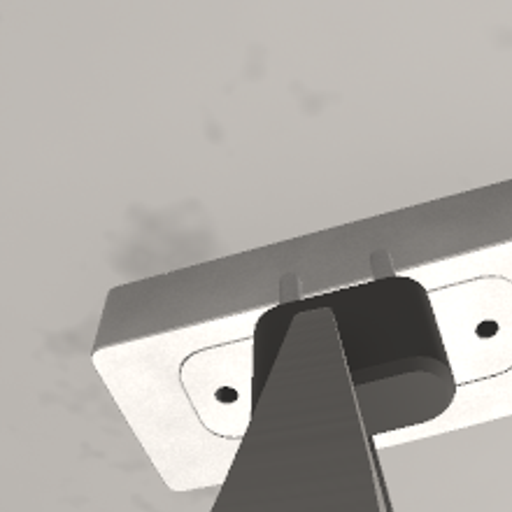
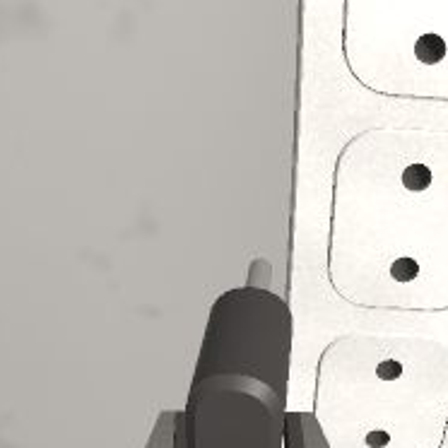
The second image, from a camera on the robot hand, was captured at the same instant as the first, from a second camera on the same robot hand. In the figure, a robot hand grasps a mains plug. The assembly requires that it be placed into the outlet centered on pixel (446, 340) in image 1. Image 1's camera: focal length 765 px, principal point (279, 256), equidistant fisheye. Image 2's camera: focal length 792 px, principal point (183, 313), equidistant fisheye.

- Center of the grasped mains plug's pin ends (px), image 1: (334, 268)
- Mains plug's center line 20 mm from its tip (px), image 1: (342, 324)
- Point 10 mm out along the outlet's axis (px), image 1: (455, 369)
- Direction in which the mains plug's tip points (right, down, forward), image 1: [-0.01, -0.49, 0.87]
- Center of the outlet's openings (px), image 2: (410, 225)
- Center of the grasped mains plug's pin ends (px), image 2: (258, 309)
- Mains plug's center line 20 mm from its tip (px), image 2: (248, 371)
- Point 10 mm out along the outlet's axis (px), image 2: (418, 250)
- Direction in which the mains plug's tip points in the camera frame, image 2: [0.17, -0.54, 0.83]
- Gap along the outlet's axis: 1.5 mm
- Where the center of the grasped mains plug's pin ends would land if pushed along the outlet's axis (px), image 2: (259, 305)
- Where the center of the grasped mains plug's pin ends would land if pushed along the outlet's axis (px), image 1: (334, 264)

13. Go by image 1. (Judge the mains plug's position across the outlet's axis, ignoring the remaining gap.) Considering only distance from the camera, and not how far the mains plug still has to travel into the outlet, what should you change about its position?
Move it farther from the camera

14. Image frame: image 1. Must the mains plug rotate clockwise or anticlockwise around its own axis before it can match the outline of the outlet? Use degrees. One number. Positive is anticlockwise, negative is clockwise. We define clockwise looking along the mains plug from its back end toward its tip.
0

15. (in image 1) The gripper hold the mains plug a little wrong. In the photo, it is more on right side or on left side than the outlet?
Left side

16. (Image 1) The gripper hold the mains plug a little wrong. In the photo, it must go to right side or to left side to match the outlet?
Right side

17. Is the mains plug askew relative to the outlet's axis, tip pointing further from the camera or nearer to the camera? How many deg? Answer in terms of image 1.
3° further

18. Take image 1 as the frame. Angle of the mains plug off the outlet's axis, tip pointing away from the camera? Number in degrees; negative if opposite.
3

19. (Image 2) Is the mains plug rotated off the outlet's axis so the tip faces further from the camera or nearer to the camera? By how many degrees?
1° further

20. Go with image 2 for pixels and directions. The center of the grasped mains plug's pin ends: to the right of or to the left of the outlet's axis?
Left

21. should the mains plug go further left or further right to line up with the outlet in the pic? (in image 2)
further right
